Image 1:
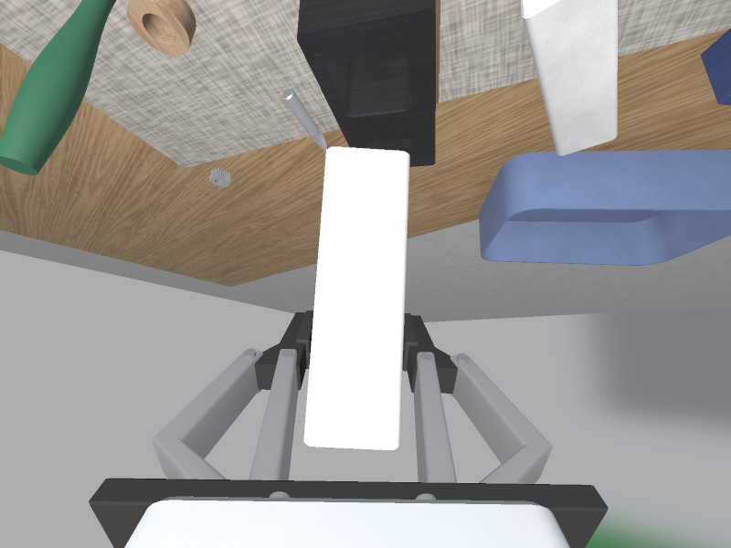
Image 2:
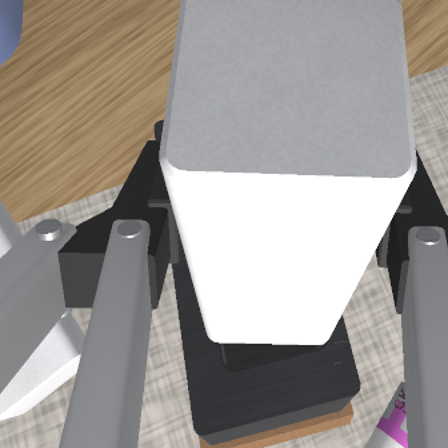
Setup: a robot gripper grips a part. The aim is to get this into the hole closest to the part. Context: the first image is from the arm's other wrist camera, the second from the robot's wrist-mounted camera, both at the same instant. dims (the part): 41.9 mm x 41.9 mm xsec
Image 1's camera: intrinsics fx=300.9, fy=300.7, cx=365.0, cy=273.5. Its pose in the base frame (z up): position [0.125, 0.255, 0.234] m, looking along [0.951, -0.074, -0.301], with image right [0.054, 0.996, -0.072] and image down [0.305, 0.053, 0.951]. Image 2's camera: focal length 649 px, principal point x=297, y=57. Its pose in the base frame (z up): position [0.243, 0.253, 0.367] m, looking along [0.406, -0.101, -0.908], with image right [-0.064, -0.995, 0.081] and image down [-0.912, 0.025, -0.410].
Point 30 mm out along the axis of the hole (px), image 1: x=370, y=136
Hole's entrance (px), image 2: x=267, y=304
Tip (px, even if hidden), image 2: x=270, y=279
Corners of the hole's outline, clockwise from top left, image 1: x=324, y=65, x=405, y=52, x=411, y=109, x=347, y=117

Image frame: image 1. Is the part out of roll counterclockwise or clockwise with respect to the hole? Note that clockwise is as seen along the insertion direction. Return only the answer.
Clockwise

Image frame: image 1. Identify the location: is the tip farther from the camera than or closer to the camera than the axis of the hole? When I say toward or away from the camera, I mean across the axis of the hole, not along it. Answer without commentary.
Closer
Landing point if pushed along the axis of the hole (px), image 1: x=370, y=84
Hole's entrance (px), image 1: x=372, y=89
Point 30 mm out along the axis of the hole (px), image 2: x=267, y=285

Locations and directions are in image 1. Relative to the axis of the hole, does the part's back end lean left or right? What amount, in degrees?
1° left

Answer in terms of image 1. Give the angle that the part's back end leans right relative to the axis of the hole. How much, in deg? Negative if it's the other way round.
-1
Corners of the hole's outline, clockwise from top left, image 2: x=207, y=265, x=304, y=243, x=329, y=345, x=225, y=372
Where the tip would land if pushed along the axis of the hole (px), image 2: x=269, y=313
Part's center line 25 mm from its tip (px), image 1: x=364, y=211

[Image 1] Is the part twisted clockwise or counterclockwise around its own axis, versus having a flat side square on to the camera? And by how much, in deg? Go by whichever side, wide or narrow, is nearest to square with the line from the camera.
0°
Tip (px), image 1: x=367, y=168

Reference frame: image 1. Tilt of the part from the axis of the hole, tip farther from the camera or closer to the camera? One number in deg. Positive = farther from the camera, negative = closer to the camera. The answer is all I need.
0
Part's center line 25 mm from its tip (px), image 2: x=272, y=258

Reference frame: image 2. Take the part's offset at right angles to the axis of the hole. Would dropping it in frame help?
No

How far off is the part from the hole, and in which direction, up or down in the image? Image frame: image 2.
3.6 mm down
